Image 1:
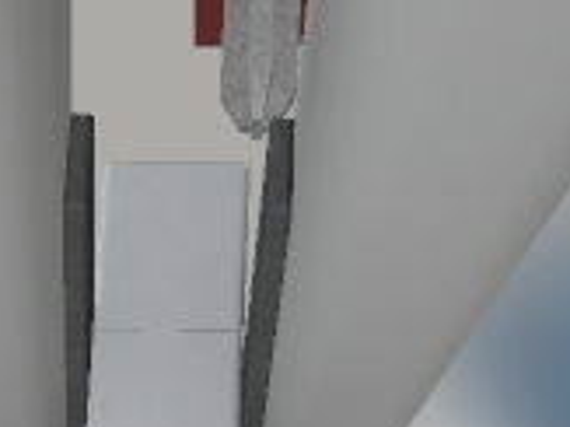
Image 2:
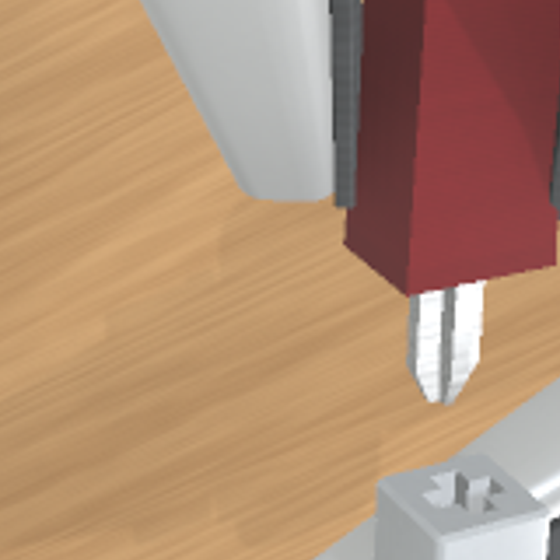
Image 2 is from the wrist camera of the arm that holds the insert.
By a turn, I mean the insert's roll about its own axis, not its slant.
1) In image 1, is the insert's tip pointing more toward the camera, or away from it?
Toward

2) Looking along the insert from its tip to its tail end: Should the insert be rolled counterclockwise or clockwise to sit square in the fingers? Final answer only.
Counterclockwise

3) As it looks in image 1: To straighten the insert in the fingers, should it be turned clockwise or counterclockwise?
Counterclockwise
